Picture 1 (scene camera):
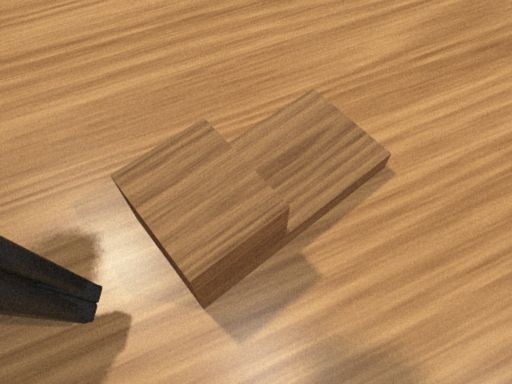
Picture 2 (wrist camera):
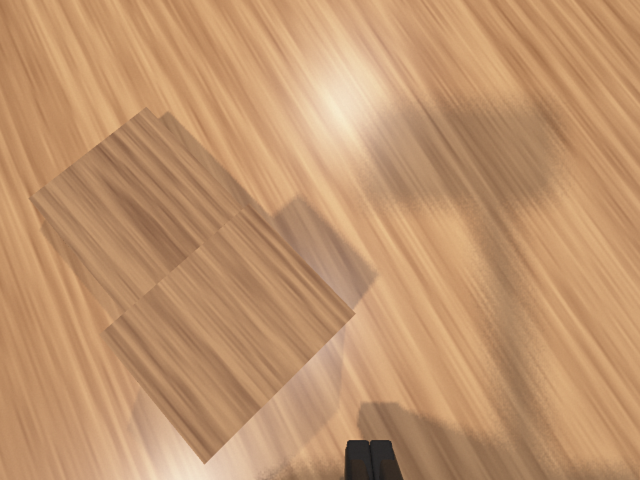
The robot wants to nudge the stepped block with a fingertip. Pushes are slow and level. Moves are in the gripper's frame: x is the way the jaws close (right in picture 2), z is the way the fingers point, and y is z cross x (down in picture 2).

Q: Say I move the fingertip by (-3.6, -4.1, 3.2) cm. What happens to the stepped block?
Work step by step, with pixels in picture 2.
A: The push goes from (368, 448) to (263, 286).
In picture 2, it goes mostly up.
The center of mass is at (209, 286).
The push's line passes right of the center of mass.
Pushing up, right of the center of mass, turns it counterclockwise.
Answer: It slides, and turns counterclockwise by about 10° (seen from above).
